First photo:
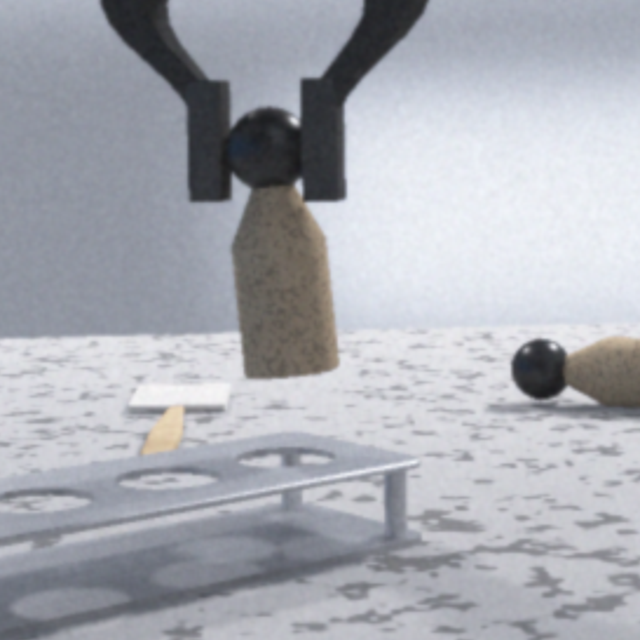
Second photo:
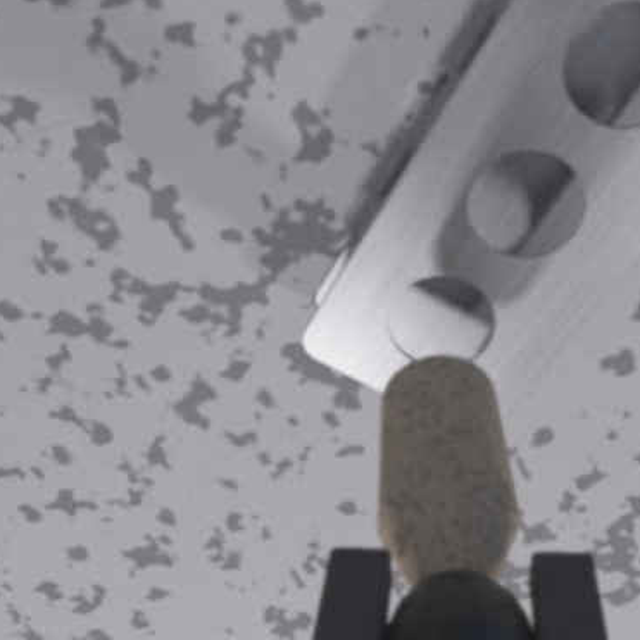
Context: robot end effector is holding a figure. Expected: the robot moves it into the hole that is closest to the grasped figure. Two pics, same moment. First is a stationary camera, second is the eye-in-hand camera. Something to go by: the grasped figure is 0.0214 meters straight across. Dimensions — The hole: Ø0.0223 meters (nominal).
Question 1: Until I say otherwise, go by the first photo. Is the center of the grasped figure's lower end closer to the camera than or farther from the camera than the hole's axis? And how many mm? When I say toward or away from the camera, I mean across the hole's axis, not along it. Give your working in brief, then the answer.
The first photo: leading end at [292, 372], hole at [285, 457]
The second photo: leading end at [438, 401], hole at [441, 323]
Let g be the gap along the axis, d the offset away from the first photo's camera, and s the offset to the right in the first photo
s ≈ 1.9 mm
In the first photo it looks 18.3 mm out along the axis: 0.98 g + 0.19 d = 18.3
In the second photo it looks 14.2 mm out along the axis: 0.54 g + 0.77 d + 0.34 s = 14.2
Solving: g = 17.7 mm, d = 5.2 mm
Answer: 5.2 mm farther
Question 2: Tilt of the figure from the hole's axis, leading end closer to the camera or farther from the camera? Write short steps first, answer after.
If it were straight, the figure would be seen about 82° from end-on
It's seen about 83° from end-on
Its back end leans 83 - 82 = 1° farther from the camera, so its leading end points closer to the camera
Answer: Closer
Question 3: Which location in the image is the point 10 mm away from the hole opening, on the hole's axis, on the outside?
[284, 411]
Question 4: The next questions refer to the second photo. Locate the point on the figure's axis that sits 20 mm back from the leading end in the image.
[445, 480]
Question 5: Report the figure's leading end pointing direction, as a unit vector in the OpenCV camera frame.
[-0.06, -0.41, 0.91]
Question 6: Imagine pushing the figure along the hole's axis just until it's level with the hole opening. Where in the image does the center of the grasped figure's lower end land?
[441, 346]
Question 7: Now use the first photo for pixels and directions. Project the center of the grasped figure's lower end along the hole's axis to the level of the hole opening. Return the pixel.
[294, 452]
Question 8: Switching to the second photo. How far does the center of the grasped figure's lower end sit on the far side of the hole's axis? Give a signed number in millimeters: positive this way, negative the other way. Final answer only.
5.6
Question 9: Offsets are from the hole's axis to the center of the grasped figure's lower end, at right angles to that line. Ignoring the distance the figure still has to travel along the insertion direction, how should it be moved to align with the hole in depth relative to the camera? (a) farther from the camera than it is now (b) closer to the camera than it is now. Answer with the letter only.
b
